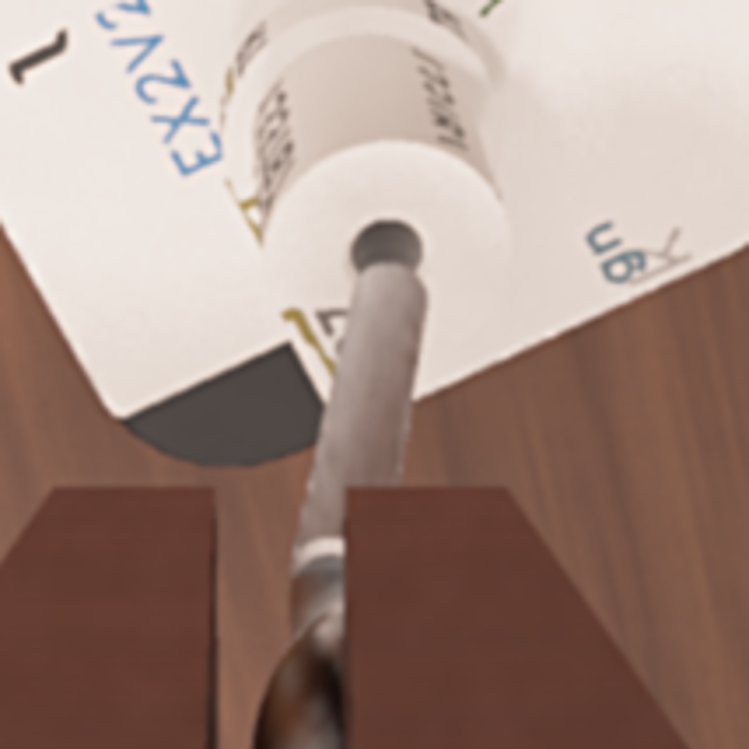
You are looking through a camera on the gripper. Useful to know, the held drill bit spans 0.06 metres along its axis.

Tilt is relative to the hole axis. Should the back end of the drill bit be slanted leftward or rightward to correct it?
It should be slanted rightward.
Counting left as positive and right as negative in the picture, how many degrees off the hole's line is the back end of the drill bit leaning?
12°
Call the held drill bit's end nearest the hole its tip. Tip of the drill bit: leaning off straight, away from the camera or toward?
Away
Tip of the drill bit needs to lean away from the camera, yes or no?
No
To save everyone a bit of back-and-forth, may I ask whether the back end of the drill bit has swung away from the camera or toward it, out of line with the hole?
Toward
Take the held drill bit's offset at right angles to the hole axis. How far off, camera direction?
3 mm too close to the camera.
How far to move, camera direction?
3 mm away from the camera.
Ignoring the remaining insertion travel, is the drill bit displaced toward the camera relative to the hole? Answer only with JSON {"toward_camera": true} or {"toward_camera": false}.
{"toward_camera": true}
